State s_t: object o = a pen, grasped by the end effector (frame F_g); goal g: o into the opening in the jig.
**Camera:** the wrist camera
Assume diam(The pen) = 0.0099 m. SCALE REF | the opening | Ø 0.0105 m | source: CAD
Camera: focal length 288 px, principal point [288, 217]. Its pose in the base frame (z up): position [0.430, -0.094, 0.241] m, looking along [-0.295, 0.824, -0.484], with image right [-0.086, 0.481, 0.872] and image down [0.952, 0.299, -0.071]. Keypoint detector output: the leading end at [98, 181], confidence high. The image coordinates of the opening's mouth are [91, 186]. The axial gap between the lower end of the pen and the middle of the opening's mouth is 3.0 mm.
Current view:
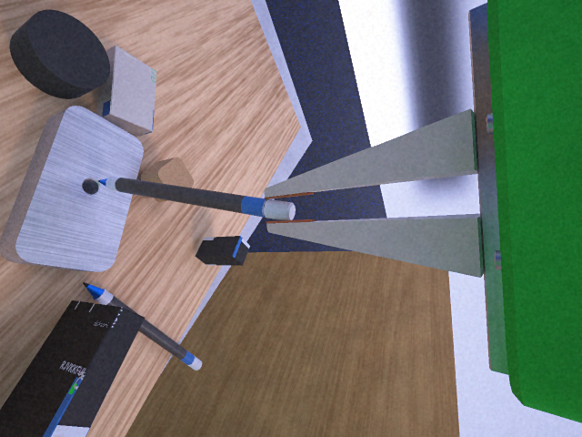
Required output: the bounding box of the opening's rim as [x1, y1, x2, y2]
[83, 179, 99, 194]

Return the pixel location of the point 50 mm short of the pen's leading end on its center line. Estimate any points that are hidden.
[150, 189]

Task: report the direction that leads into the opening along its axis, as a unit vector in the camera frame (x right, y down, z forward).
[-0.87, 0.07, 0.48]

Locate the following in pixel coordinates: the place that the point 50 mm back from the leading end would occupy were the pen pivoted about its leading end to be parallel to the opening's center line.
[143, 170]

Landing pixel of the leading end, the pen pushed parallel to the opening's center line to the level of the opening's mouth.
[96, 181]

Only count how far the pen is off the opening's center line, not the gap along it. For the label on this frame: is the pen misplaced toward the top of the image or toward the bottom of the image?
Top

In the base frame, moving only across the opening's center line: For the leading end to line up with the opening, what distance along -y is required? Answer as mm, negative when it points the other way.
+2.0

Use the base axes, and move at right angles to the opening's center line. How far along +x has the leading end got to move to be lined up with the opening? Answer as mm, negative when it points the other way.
+4.6

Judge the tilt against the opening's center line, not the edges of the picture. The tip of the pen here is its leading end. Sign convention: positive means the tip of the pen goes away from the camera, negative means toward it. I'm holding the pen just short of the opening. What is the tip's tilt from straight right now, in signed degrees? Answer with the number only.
-2

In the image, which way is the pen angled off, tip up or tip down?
Tip up

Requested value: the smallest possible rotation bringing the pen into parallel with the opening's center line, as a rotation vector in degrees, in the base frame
[10, -10, 0]

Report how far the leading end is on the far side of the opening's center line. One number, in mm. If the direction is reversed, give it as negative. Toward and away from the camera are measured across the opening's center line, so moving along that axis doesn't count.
+4.4

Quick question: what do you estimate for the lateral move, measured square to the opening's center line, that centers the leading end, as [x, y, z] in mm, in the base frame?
[4.6, -2.0, 0.0]

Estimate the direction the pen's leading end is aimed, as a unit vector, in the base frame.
[-0.18, -0.17, -0.97]
